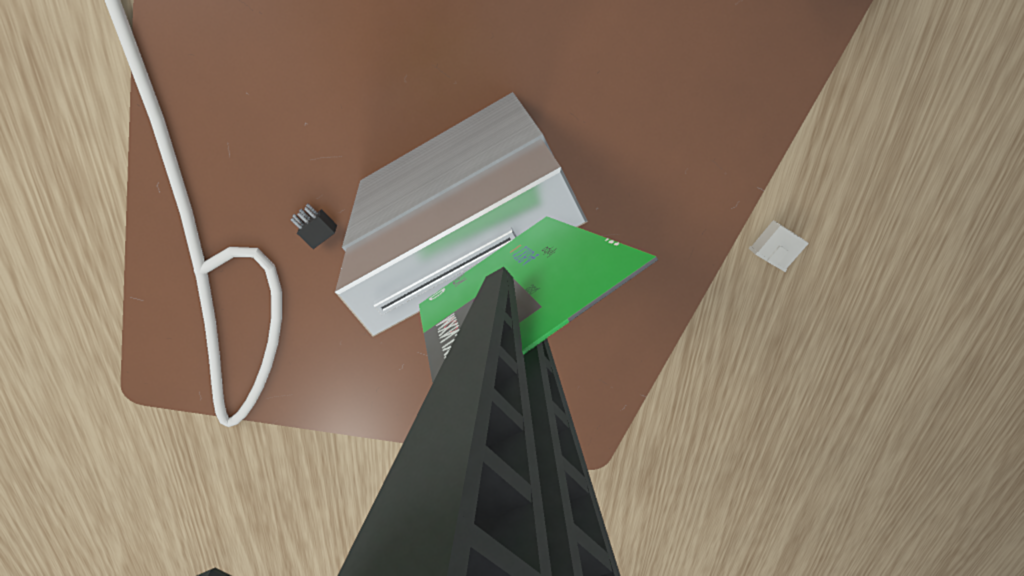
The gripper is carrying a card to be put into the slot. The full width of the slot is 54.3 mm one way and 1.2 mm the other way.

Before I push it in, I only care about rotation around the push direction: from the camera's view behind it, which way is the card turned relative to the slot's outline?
Counterclockwise
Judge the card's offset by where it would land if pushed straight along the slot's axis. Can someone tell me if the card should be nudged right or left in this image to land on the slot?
It should be nudged left.
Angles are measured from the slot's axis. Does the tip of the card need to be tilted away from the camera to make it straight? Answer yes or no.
no
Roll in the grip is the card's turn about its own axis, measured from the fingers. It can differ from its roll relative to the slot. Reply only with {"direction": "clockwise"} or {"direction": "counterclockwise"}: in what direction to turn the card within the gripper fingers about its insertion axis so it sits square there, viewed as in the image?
{"direction": "counterclockwise"}
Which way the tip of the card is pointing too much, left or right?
It points too much to the left.
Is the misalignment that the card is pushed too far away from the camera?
No
